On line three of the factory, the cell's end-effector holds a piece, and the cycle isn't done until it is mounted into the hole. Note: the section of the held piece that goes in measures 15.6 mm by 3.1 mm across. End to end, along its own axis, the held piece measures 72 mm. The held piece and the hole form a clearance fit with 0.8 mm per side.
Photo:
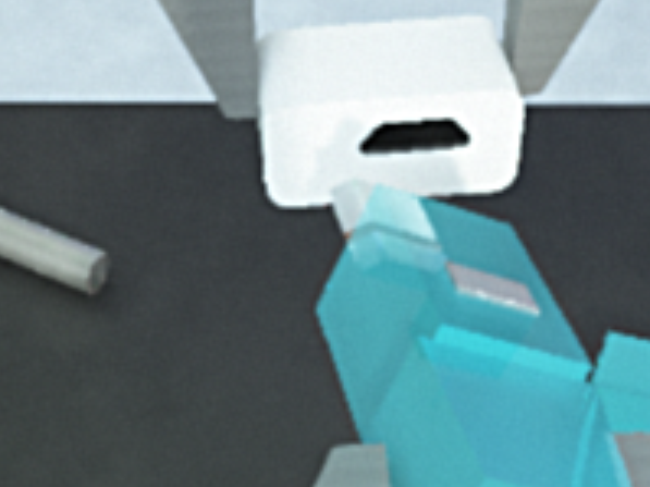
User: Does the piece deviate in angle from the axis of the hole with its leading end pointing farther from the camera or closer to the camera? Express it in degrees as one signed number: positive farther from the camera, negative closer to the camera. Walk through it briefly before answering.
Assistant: If it were straight, the piece would be seen about 36° from end-on
It's seen about 31° from end-on
Its back end leans 36 - 31 = 5° closer to the camera, so its leading end points farther from the camera
Final answer: 5
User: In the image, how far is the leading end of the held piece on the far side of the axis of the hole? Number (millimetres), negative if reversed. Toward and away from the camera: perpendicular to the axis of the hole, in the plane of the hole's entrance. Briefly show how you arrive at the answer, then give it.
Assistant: Leading end at (380, 196), hole at (415, 135)
Gap along the axis ≈ 25.0 mm
Pushed straight in, it lands at (359, 100)
Its miss has a component of 49.0 px closer to the camera
Scale that way ≈ 5.56 px/mm
Offset = 49.0 / 5.56 = 8.8 mm
Final answer: -8.8
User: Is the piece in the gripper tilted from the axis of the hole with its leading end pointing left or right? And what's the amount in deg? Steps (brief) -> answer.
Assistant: Leading end at (380, 196)
50 mm back along its center line: (476, 407)
If it were straight, that would be at (434, 448)
The difference has a component of 50.2 px right
At about 8.65 px/mm, that's 50.2 / 8.65 = 5.8 mm
Its back end leans asin(5.8 / 50) = 7° that way, so its leading end points left
Final answer: Left, 7 deg
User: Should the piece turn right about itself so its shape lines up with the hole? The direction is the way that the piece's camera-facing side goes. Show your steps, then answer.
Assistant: Across its leading end, its midline runs from (375, 205) to (384, 187)
Matched to the hole, that would run from (380, 205) to (380, 186)
So it's rolled about 26° right
Final answer: No
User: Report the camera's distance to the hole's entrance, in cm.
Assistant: 21.4 cm
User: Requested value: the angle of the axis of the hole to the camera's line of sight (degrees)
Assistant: 34 deg
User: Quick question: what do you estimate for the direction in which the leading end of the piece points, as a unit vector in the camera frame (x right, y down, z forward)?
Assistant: [-0.19, -0.68, 0.71]
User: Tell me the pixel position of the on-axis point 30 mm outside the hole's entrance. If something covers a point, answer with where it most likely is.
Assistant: (446, 252)
